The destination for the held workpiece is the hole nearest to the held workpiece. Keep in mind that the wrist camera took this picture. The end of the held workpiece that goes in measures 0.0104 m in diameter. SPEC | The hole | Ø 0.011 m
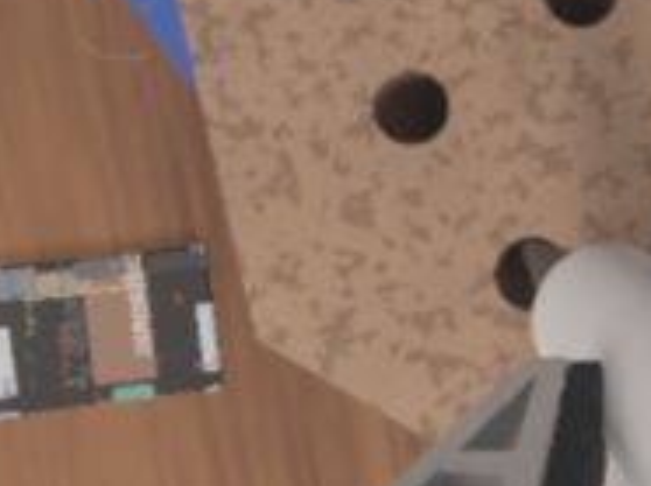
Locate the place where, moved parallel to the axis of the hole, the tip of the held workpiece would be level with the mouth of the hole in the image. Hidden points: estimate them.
[532, 244]

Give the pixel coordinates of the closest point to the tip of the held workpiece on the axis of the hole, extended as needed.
[528, 279]

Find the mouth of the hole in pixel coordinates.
[532, 273]

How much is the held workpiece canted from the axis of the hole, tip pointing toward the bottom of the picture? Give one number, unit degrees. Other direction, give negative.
-2

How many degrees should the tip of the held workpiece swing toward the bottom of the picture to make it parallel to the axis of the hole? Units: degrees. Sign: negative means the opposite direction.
2

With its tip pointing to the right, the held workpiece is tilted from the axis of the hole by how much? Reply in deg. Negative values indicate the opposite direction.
-11

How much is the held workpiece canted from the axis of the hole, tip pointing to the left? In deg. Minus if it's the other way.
11

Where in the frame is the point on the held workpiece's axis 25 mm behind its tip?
[557, 273]

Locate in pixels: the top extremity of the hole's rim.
[532, 236]

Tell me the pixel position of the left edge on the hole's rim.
[494, 274]

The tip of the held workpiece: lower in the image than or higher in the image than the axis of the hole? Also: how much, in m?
Higher, 0.0043 m

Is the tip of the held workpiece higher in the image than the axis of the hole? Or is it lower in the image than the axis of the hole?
Higher
